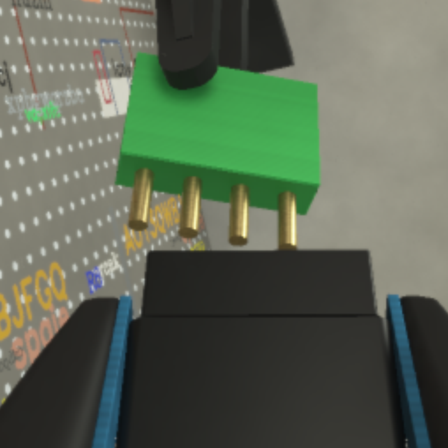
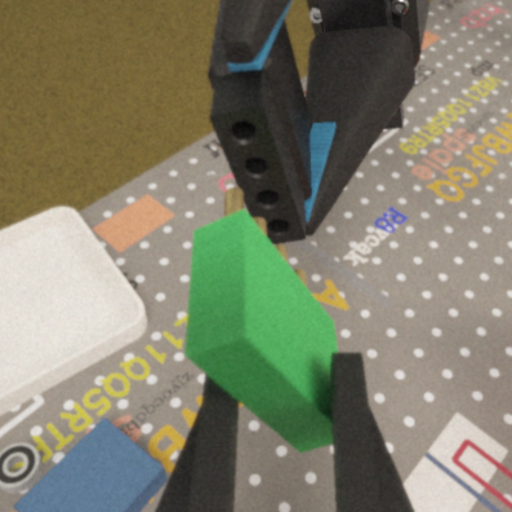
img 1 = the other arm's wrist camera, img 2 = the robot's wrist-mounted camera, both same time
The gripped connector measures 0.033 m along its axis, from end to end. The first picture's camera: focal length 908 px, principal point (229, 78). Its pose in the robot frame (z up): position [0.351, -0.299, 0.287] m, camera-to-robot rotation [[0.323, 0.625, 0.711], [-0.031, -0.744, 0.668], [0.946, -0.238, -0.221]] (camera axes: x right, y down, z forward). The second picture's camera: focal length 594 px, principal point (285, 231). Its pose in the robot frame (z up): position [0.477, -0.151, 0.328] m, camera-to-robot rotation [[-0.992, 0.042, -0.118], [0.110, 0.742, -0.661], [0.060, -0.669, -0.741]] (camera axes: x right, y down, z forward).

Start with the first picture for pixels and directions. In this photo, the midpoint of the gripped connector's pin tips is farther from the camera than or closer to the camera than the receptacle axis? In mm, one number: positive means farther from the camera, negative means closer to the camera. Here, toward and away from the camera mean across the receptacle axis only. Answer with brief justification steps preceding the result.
The first picture: leading end at (213, 237), receptacle at (258, 268)
The second picture: leading end at (268, 236), receptacle at (262, 184)
Let g be the gap along the axis, d the offset away from the first picture's camera, and s the offset to the right in the first picture
s ≈ -7.0 mm
In the first picture it looks 4.9 mm out along the axis: 0.81 g - 0.59 d - 0.02 s = 4.9
In the second picture it looks 1.5 mm across the axis (right is positive): -0.94 d - 0.33 s = 1.5
Solving: g = 6.5 mm, d = 0.9 mm
Answer: 0.9

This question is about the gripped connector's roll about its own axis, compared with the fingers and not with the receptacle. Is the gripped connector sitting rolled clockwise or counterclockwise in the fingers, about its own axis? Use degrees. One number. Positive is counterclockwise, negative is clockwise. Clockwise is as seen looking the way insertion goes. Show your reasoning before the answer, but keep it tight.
Across its leading end, its midline runs from (129, 223) to (295, 249)
Square in the fingers, that would run from (133, 246) to (296, 226)
So it's rolled about 28° counterclockwise
Answer: 28

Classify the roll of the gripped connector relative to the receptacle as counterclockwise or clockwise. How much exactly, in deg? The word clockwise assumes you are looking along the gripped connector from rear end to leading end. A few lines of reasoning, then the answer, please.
Across its leading end, its midline runs from (129, 223) to (295, 249)
Matched to the receptacle, that would run from (128, 235) to (298, 238)
So it's rolled about 14° counterclockwise
Answer: Counterclockwise, 14°

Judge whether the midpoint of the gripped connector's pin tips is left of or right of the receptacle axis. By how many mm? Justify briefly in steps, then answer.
Leading end at (213, 237), receptacle at (258, 268)
Gap along the axis ≈ 6.6 mm
Pushed straight in, it lands at (212, 271)
Its miss has a component of 46.3 px left
Scale that way ≈ 6.59 px/mm
Offset = 46.3 / 6.59 = 7.0 mm
Answer: Left, 7.0 mm

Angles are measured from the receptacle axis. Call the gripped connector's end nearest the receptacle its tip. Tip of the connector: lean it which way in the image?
Right

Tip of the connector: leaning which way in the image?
Left

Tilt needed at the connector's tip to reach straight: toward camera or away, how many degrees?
Toward, 4°

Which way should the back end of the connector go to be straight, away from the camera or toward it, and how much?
Away from the camera, 4 degrees.
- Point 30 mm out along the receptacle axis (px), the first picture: (256, 128)
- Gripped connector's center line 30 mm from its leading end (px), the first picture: (222, 97)
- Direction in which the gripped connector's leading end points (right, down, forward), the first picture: [-0.04, 0.72, -0.69]
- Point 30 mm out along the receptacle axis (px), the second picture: (256, 323)
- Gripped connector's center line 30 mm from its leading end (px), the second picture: (275, 381)
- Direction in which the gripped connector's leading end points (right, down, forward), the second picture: [-0.06, -0.70, 0.71]
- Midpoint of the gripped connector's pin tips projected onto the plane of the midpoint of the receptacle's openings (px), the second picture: (269, 211)

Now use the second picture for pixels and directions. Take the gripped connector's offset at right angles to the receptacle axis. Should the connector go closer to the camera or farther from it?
Closer

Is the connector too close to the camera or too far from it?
Too far
